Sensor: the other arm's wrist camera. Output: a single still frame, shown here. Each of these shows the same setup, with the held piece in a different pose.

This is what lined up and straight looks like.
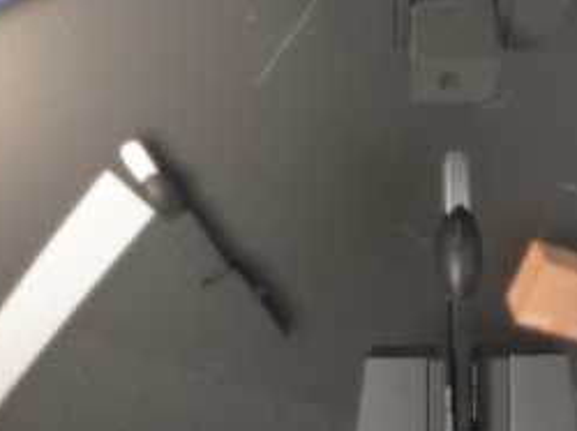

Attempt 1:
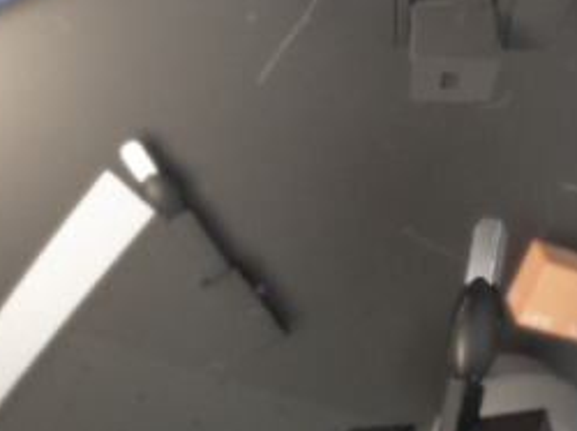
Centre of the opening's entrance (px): [453, 81]

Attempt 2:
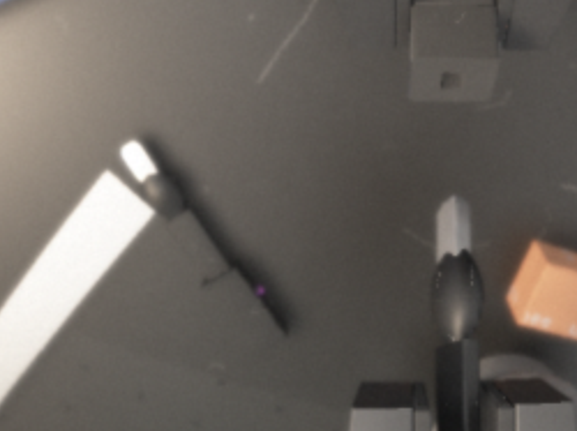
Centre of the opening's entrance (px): [453, 81]

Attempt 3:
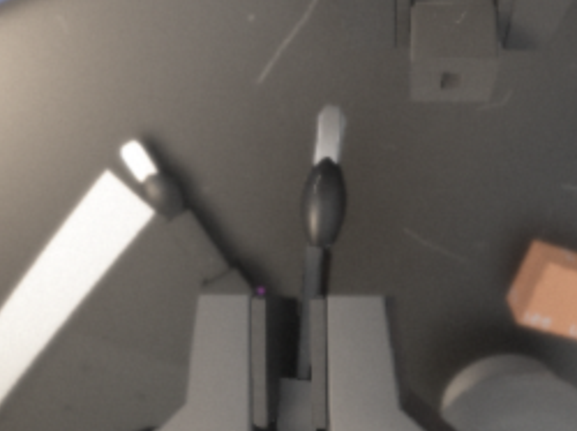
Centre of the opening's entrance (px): [453, 81]

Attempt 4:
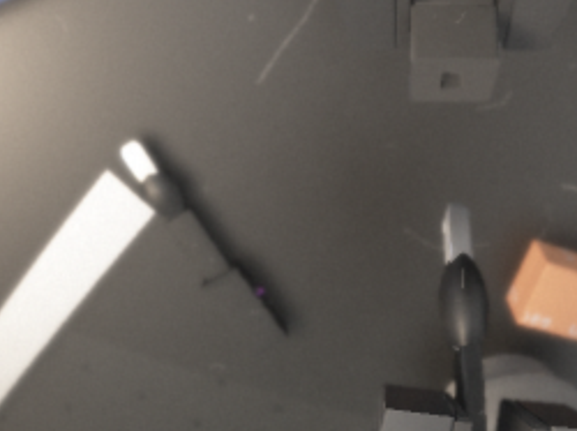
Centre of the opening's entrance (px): [453, 81]

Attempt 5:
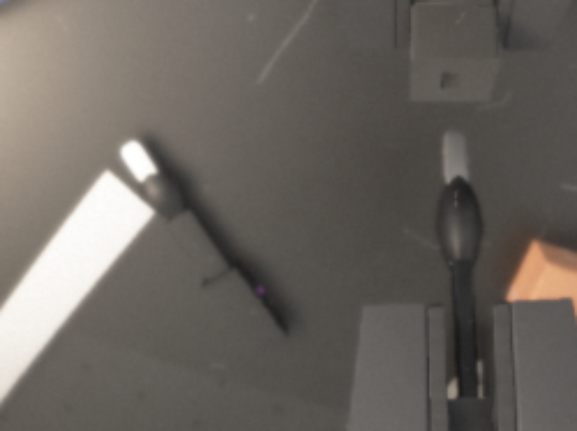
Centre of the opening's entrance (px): [453, 81]

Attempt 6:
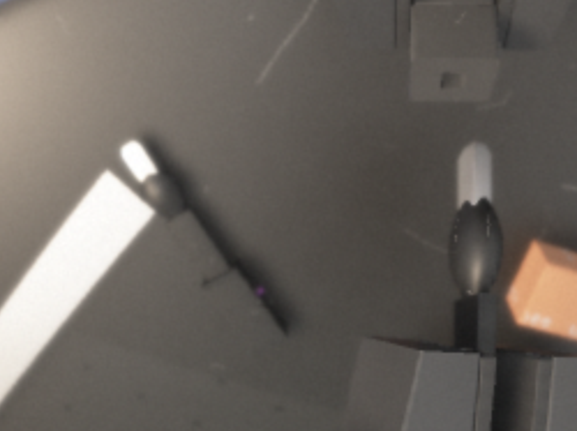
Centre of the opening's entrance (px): [453, 81]
